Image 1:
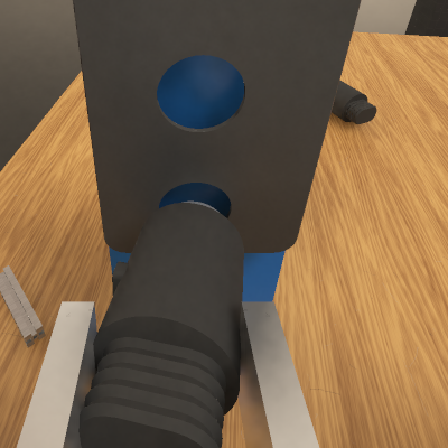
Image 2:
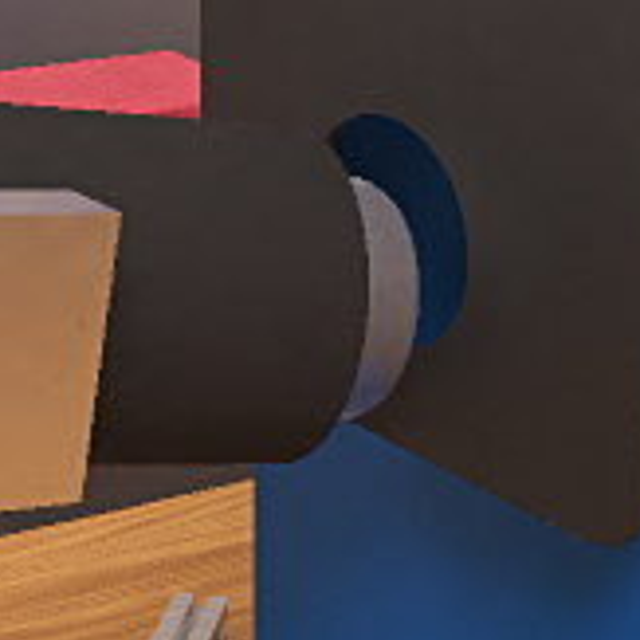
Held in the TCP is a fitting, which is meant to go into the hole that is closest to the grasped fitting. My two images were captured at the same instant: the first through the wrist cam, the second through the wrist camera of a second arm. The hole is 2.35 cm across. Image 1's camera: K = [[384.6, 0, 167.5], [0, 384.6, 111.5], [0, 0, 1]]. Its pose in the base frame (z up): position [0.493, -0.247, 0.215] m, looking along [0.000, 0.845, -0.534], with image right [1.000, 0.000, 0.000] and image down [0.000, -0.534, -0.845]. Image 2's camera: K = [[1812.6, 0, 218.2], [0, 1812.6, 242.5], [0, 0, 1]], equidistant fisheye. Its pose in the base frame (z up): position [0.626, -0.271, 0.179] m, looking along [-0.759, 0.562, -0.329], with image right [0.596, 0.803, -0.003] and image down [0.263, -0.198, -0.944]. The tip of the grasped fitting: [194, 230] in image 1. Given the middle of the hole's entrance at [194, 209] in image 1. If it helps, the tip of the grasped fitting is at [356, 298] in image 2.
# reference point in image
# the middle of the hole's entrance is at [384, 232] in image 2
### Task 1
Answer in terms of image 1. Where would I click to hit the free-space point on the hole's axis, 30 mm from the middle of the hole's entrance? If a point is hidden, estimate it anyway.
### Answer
[201, 296]
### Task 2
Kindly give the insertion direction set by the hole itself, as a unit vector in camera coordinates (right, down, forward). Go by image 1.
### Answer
[0.00, -0.53, 0.85]
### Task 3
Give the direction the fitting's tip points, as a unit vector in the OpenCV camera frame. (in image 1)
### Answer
[0.20, -0.35, 0.92]
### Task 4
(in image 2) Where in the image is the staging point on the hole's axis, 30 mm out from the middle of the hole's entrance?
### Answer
[126, 299]
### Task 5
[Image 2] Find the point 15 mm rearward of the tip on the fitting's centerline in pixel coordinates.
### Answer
[218, 292]
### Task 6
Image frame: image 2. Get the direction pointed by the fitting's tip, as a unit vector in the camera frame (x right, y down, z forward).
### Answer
[0.89, 0.05, 0.45]
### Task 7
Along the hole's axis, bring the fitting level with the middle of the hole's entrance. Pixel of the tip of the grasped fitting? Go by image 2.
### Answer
[382, 291]
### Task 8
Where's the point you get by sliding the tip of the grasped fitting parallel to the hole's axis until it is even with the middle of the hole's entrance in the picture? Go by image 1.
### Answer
[194, 222]
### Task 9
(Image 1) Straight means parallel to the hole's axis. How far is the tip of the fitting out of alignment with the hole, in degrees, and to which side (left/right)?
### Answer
11 degrees, right
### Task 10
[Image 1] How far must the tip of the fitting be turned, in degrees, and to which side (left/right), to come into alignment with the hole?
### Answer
11 degrees, left
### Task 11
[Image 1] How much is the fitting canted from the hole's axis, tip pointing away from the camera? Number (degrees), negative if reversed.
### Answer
13
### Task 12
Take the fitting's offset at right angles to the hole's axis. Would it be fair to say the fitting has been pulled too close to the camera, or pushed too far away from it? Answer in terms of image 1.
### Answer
pushed
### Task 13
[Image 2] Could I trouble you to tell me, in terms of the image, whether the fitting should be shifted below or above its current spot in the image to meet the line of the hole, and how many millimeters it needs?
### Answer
Above, 5 mm
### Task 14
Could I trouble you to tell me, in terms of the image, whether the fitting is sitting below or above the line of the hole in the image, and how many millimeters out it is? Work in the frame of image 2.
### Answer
Below, 5 mm
